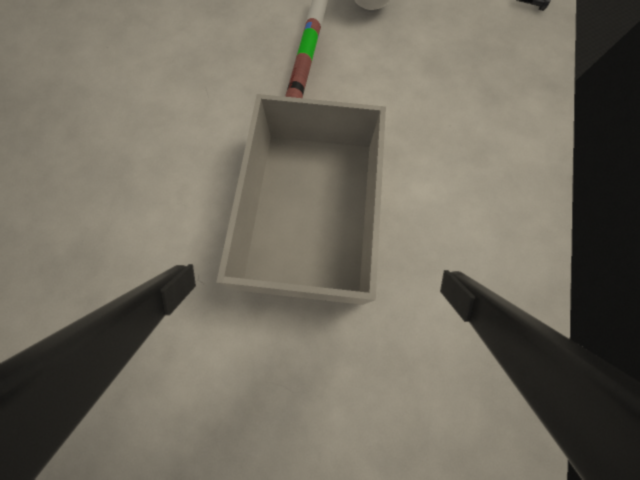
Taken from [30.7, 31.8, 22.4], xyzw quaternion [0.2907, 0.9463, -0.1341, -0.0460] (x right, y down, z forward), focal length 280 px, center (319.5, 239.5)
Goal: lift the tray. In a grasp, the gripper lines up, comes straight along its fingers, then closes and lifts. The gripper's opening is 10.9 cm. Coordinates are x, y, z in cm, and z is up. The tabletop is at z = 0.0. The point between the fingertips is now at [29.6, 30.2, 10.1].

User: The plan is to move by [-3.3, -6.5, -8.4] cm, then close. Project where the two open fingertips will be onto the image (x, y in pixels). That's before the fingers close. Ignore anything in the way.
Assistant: [239, 202] and [375, 205]

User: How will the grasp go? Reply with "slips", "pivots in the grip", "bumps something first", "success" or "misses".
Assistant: success

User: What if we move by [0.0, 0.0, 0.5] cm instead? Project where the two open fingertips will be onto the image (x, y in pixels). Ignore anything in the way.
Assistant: [190, 273] and [445, 279]

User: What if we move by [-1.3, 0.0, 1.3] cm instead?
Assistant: [210, 252] and [478, 258]

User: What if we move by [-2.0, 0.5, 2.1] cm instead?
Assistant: [226, 246] and [513, 253]

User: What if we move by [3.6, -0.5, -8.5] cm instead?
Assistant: [196, 317] and [348, 320]
